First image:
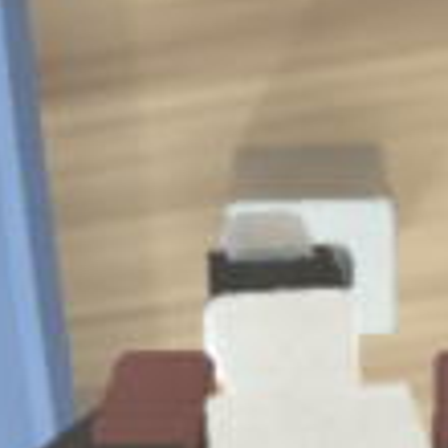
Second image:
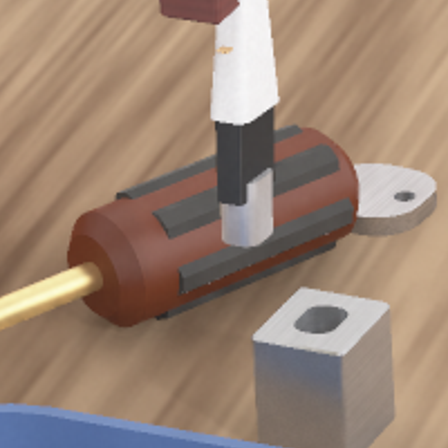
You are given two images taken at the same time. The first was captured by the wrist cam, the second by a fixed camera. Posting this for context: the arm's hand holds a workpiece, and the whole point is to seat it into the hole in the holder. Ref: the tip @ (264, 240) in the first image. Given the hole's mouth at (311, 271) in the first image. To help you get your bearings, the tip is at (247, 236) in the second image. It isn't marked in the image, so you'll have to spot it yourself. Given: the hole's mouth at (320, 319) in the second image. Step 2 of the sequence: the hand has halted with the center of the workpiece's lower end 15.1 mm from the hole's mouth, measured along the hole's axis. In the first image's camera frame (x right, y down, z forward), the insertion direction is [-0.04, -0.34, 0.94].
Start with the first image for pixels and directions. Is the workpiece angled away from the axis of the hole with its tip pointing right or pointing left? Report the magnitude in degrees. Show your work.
Tip at (264, 240)
30 mm back along its center line: (290, 372)
If it were straight, that would be at (258, 373)
The difference has a component of 32.3 px right
At about 12.44 px/mm, that's 32.3 / 12.44 = 2.6 mm
Its rear end leans asin(2.6 / 30) = 5° that way, so its tip points left
Final answer: left, 5 degrees
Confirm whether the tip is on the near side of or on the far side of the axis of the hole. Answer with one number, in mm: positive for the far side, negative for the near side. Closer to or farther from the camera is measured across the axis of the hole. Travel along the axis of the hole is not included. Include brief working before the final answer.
The first image: tip at (264, 240), hole at (311, 271)
The second image: tip at (247, 236), hole at (320, 319)
Let g be the gap along the axis, d the offset away from the first image's camera, and s the offset to the right in the first image
s ≈ -4.9 mm
In the first image it looks -3.2 mm out along the axis: 0.38 g + 0.93 d + 0.04 s = -3.2
In the second image it looks 13.5 mm out along the axis: 0.88 g - 0.23 d + 0.41 s = 13.5
Solving: g = 15.2 mm, d = -9.4 mm
Final answer: -9.4
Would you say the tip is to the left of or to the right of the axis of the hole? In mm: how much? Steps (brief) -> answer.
Tip at (264, 240), hole at (311, 271)
Gap along the axis ≈ 15.1 mm
Pushed straight in, it lands at (267, 190)
Its miss has a component of 45.4 px left
Scale that way ≈ 9.18 px/mm
Offset = 45.4 / 9.18 = 4.9 mm
Final answer: left, 4.9 mm
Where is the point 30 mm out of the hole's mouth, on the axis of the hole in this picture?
(315, 394)
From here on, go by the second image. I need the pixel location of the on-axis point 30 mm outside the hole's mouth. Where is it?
(310, 147)
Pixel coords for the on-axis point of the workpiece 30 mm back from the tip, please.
(243, 53)
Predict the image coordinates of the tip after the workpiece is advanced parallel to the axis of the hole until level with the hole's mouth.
(253, 322)
